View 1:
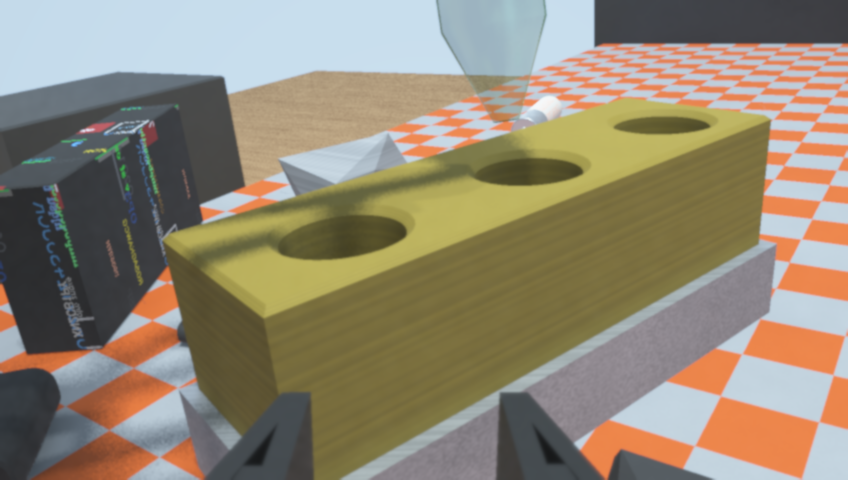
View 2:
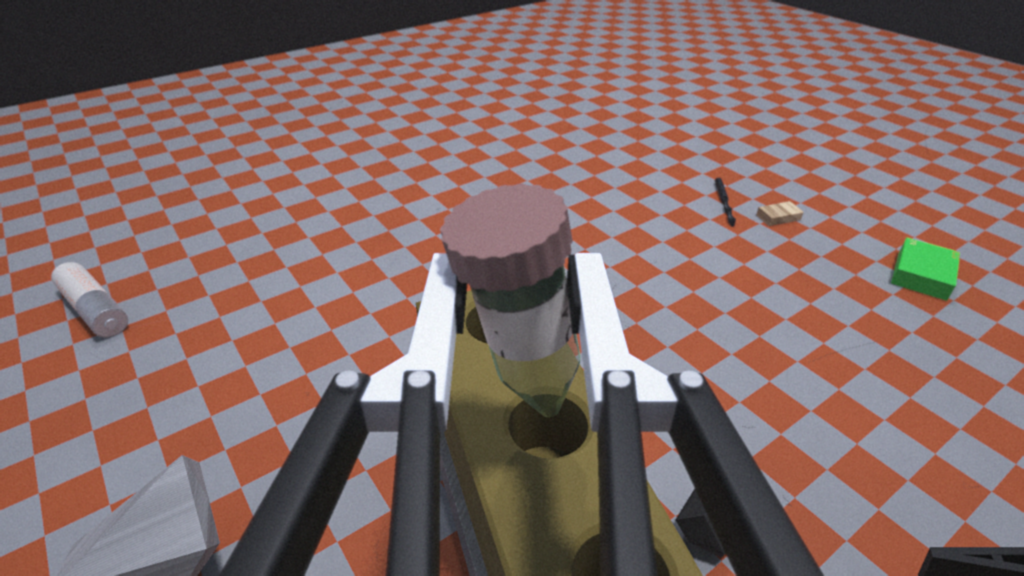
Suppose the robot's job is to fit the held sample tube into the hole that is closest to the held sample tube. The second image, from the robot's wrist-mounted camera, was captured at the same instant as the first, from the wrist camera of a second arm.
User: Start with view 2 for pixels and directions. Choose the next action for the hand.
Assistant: Tilt the held sample tube's tail end 11° right, pivoting on its tip. Shift the held sample tube 5.5 mm to the far side. Then push it straight in.
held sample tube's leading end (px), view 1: (506, 120)
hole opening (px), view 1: (528, 166)
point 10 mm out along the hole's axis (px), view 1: (526, 129)
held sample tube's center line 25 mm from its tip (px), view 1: (492, 19)
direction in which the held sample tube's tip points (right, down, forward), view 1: [0.16, 0.97, 0.20]
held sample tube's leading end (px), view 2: (549, 409)
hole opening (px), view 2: (548, 420)
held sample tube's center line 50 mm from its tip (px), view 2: (522, 297)
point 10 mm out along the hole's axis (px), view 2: (549, 402)
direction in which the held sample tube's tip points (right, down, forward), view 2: [0.19, 0.75, 0.63]
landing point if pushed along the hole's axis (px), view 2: (548, 433)
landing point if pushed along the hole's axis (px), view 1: (508, 169)
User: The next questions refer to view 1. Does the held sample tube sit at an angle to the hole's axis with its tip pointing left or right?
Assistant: right
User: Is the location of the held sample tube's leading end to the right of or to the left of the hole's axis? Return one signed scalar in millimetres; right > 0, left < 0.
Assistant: -5.1
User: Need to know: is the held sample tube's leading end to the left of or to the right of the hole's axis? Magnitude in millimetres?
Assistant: left, 5.1 mm
